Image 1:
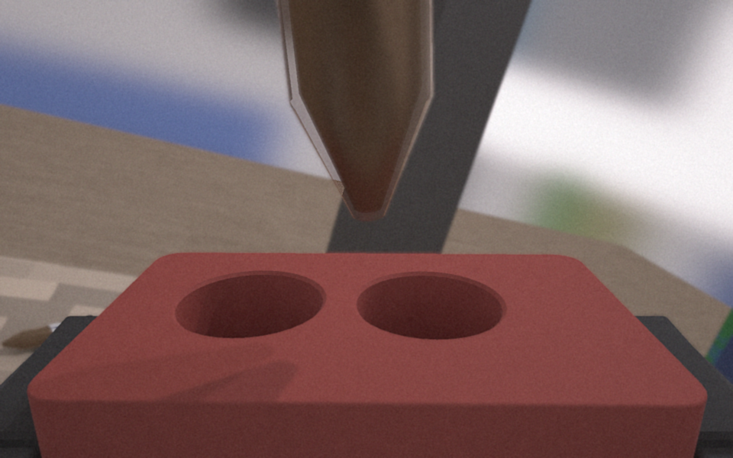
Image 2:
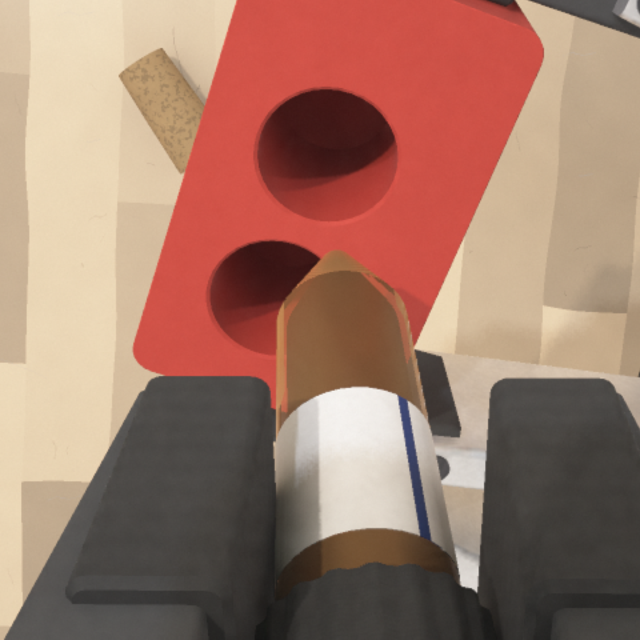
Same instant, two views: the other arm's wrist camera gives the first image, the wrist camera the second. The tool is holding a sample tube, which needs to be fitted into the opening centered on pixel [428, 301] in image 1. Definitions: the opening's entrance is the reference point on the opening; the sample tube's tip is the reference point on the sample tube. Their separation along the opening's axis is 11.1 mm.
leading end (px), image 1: (368, 214)
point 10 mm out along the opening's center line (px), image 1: (432, 214)
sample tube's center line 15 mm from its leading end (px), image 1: (358, 54)
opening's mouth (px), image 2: (327, 158)
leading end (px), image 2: (336, 262)
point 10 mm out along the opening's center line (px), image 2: (322, 192)
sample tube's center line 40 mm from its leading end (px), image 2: (365, 568)
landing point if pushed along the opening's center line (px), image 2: (340, 219)
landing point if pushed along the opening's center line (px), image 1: (368, 317)

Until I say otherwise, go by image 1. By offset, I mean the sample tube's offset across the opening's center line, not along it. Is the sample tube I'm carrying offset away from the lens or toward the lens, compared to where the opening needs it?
It's offset toward the lens.

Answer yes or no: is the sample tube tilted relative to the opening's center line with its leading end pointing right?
yes

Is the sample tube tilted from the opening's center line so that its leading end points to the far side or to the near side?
far side

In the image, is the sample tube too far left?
Yes

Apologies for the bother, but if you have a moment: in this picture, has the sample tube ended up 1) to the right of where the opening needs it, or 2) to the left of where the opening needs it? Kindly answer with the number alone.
2

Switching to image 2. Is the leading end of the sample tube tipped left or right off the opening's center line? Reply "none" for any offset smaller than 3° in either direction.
left

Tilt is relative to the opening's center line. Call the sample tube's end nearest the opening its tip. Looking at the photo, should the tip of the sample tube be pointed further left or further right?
It should be pointed further right.

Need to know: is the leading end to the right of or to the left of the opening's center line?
right
